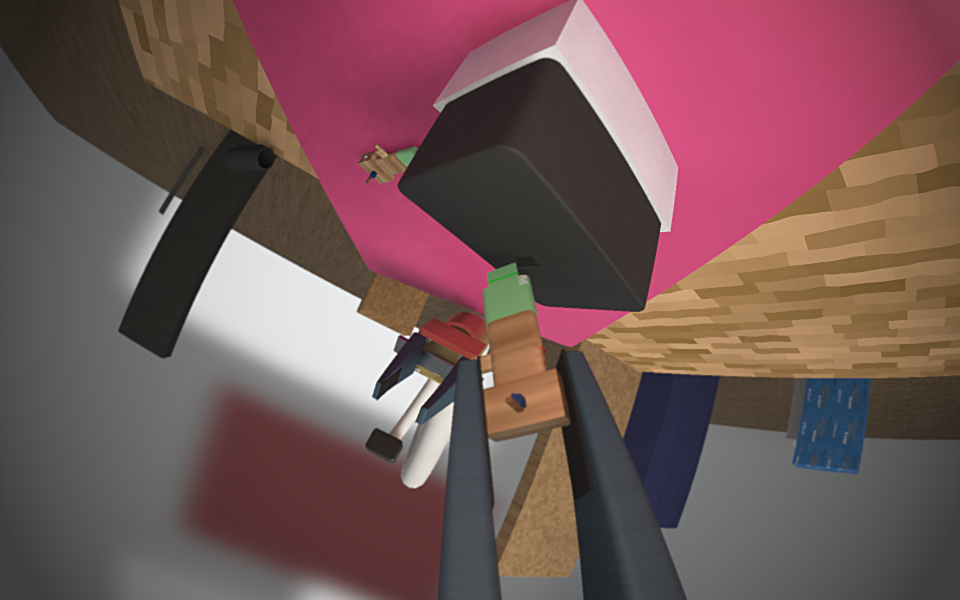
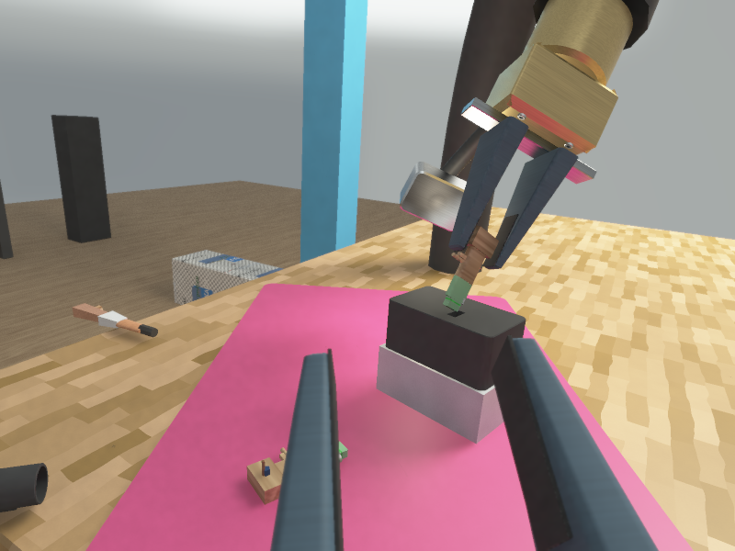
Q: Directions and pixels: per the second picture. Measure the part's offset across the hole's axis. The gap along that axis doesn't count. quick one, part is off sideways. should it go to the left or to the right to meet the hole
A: to the right

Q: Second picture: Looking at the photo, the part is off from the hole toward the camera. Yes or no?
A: Yes

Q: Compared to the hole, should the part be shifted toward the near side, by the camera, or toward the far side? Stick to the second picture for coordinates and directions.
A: Toward the far side, 3.2 mm.

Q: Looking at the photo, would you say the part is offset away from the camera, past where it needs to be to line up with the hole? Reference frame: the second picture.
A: No

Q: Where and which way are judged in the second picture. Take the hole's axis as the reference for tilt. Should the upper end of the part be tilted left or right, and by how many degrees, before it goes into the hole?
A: Left, 18 degrees

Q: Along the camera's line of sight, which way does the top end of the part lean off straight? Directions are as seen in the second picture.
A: Away from the camera

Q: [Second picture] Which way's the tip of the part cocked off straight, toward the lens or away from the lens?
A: Toward

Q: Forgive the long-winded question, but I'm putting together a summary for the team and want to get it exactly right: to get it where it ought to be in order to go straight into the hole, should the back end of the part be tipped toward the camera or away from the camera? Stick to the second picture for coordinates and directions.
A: Toward
